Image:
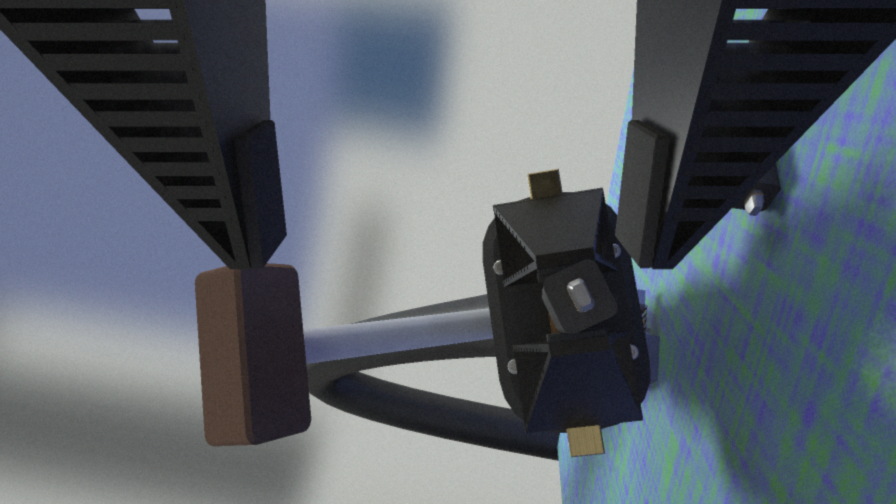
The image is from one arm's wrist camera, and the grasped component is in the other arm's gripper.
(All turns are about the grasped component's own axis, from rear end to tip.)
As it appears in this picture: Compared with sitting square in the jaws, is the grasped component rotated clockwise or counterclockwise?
Counterclockwise
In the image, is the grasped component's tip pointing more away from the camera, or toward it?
Toward
